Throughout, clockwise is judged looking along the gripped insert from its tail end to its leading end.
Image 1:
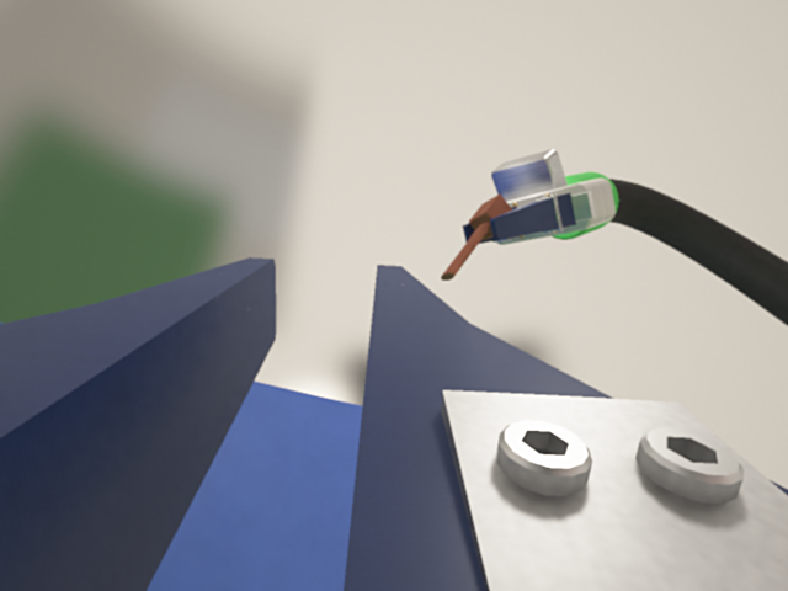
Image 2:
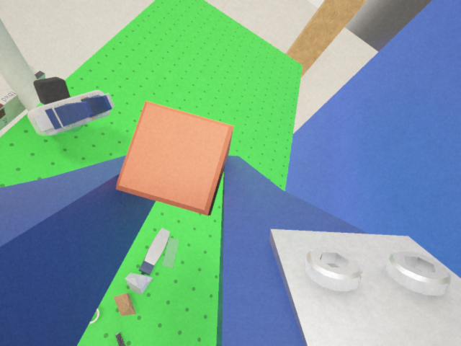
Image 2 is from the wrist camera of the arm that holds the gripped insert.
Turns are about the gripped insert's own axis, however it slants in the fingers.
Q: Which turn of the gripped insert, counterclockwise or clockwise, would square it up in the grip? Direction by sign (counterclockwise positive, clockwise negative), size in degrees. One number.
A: 13
